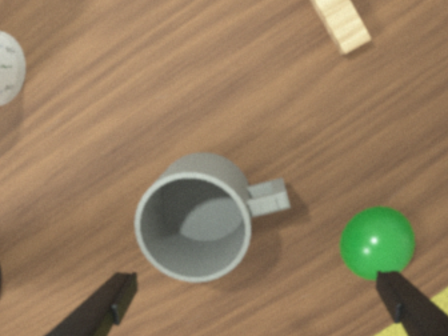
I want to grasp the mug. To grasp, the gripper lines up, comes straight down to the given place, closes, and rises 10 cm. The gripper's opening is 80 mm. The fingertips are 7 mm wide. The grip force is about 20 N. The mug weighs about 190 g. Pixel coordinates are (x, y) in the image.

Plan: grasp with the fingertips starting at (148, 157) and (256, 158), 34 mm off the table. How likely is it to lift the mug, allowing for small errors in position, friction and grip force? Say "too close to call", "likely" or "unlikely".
unlikely
